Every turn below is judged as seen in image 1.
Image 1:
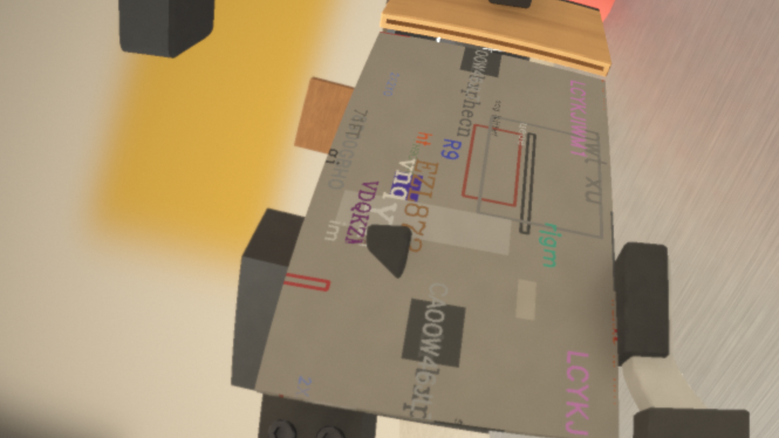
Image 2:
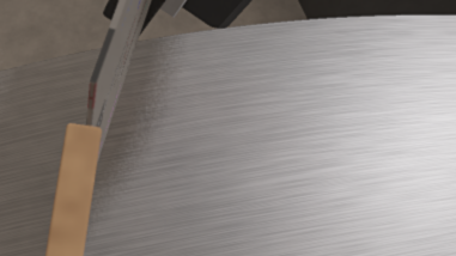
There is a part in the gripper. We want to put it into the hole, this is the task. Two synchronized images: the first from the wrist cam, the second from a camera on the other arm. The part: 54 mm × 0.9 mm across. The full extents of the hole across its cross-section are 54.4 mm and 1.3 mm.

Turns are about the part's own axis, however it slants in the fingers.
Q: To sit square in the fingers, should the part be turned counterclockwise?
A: yes
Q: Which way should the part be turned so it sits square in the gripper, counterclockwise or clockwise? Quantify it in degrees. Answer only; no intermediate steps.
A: counterclockwise, 11°
